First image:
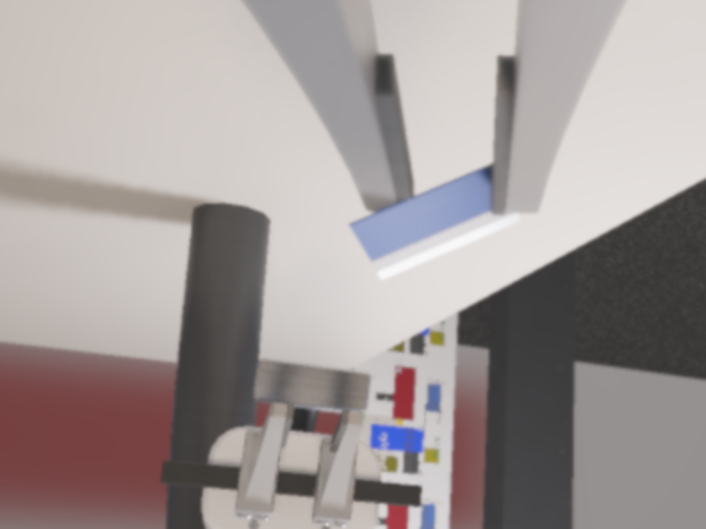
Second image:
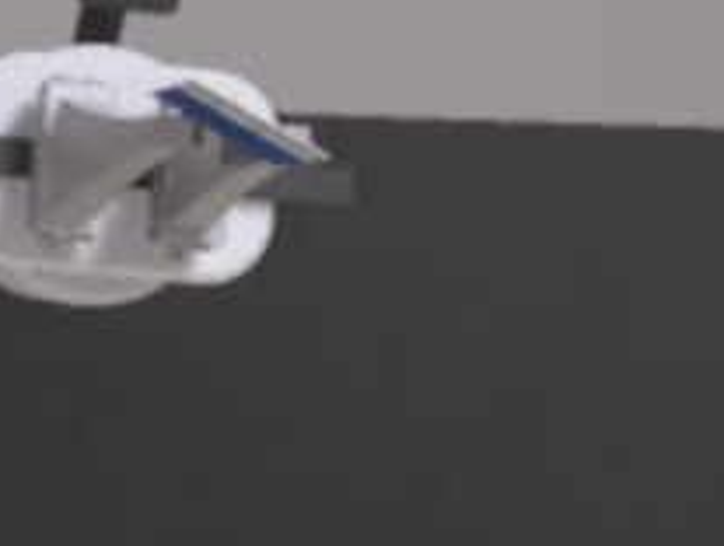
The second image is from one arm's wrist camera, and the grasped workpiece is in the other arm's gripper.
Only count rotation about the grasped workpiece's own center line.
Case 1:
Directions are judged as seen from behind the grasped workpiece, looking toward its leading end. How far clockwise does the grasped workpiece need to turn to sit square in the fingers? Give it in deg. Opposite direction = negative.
23
